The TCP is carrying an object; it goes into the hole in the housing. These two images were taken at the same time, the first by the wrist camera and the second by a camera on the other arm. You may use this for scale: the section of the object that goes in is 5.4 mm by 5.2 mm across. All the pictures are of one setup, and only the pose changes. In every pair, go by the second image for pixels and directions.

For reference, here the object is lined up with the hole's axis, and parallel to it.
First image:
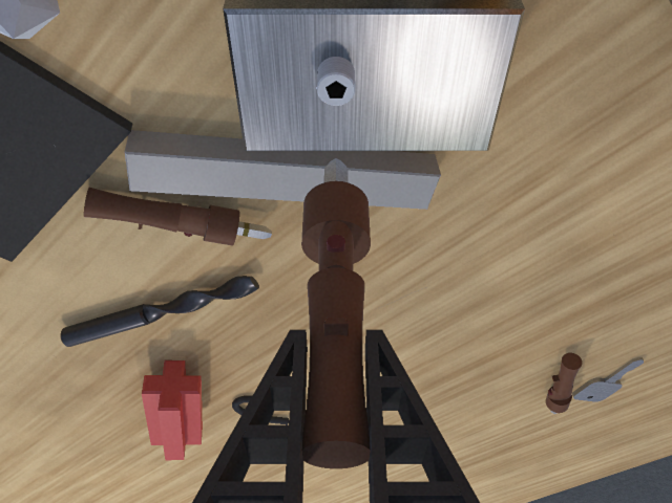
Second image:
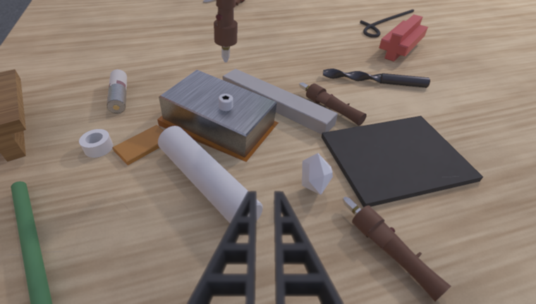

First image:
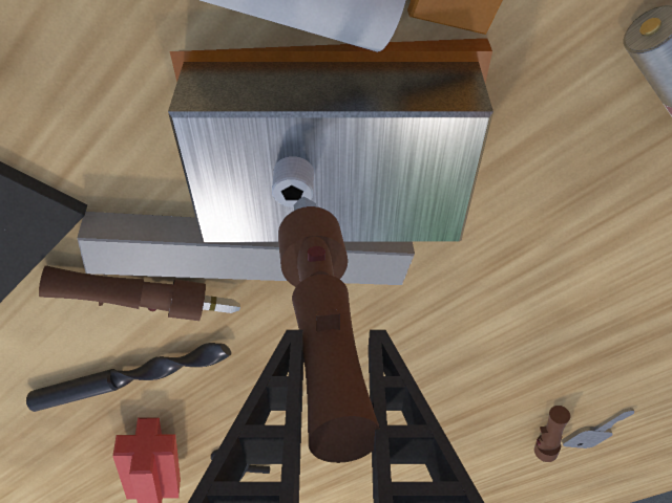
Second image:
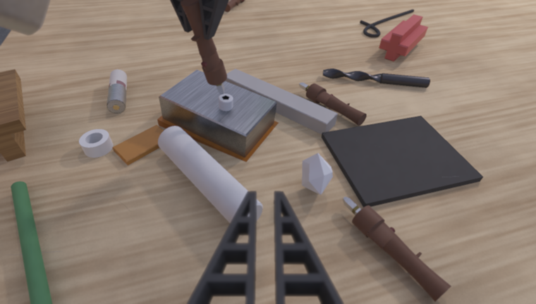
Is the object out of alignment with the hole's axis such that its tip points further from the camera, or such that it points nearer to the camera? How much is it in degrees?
Further, 7°

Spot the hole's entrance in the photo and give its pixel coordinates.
(225, 97)

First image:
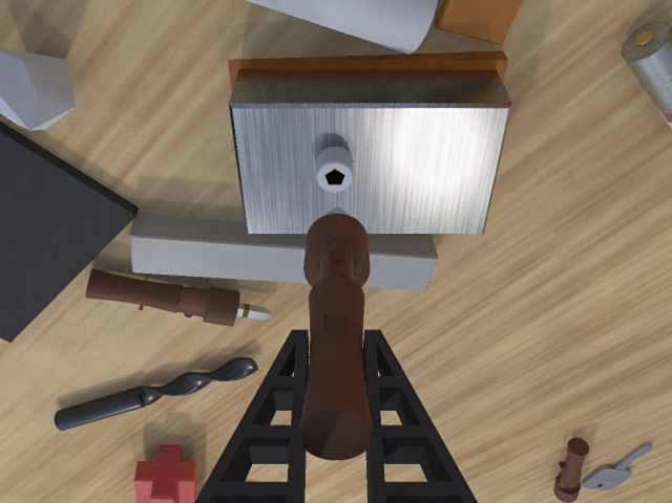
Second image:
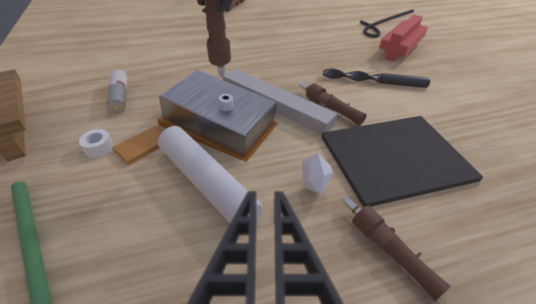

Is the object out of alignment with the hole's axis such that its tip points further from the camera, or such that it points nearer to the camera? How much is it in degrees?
Further, 7°

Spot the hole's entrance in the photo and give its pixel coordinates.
(225, 97)

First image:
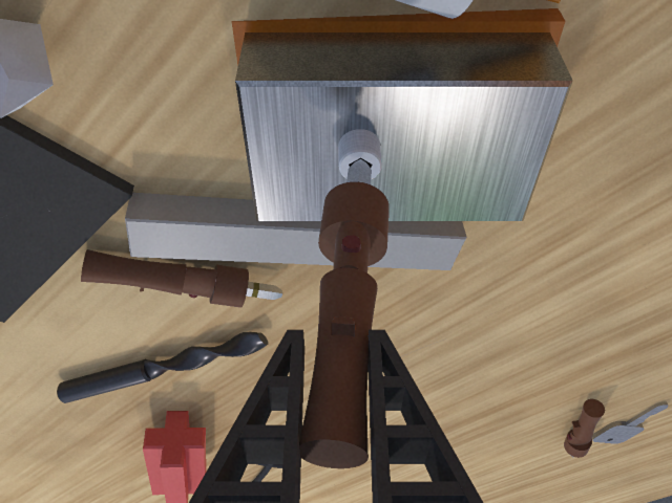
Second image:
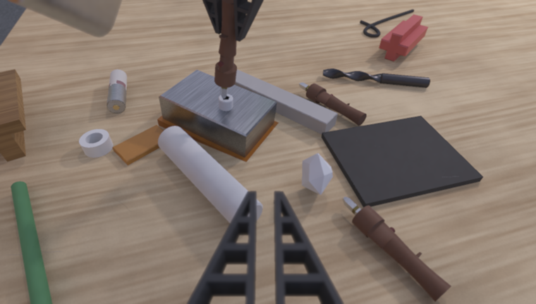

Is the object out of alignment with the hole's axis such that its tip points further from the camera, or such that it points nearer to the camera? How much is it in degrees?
Further, 3°

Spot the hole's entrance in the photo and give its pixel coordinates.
(225, 97)

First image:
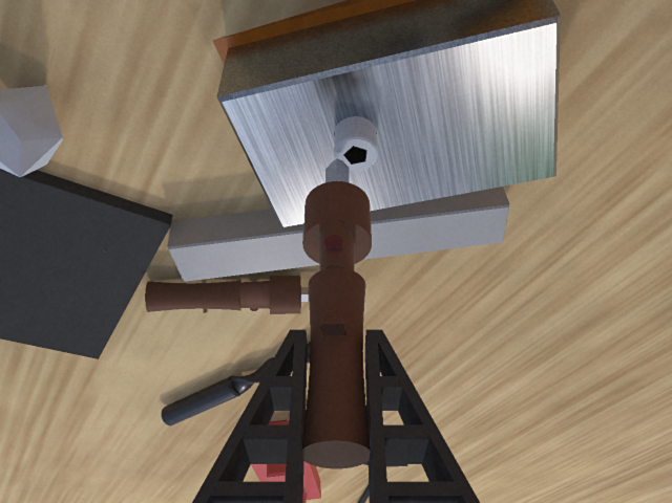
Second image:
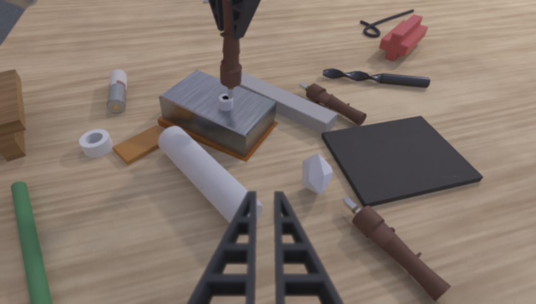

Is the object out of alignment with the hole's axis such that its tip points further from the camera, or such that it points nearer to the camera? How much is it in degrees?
0°

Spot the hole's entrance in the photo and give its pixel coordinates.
(225, 97)
